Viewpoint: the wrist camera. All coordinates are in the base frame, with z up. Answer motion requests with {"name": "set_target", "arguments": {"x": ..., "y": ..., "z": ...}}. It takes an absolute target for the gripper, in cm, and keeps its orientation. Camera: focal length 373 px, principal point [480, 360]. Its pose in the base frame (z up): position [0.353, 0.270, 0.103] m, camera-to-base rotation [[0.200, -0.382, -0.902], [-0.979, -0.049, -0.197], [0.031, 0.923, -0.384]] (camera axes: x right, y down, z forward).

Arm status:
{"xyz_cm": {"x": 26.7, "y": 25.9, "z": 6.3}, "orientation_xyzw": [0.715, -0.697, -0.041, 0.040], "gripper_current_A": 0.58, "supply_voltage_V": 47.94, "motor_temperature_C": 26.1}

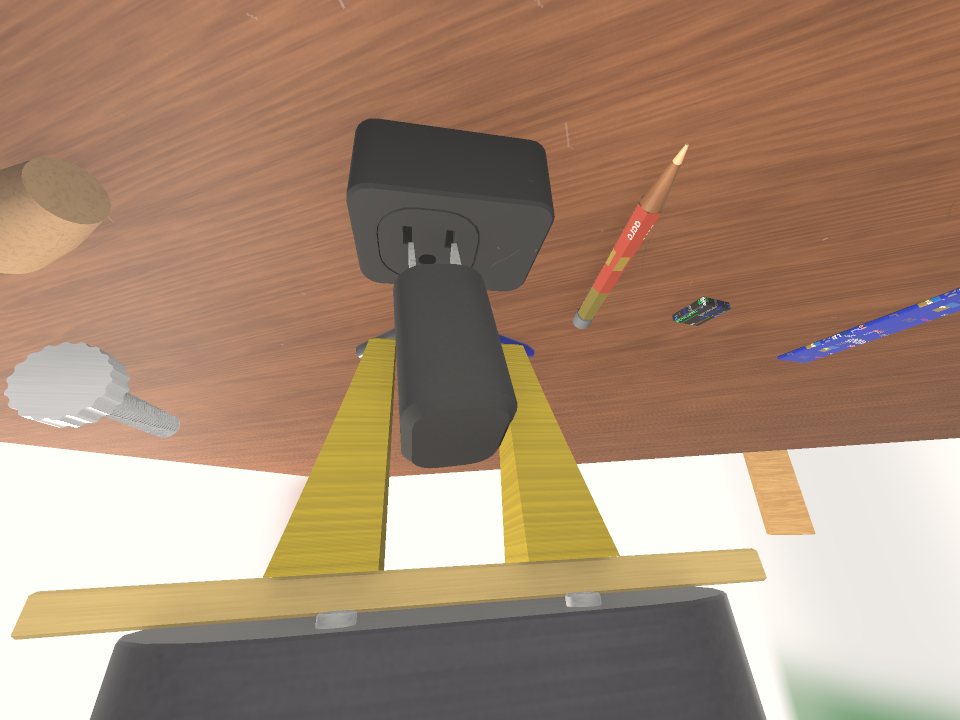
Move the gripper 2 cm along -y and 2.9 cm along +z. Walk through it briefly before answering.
Now at {"x": 26.7, "y": 25.9, "z": 6.3}
Move by {"x": 0.0, "y": -2.0, "z": 2.9}
x: 26.7 + 0.0 = 26.7
y: 25.9 - 2.0 = 23.9
z: 6.3 + 2.9 = 9.2
Final answer: {"name": "set_target", "arguments": {"x": 26.7, "y": 23.9, "z": 9.2}}
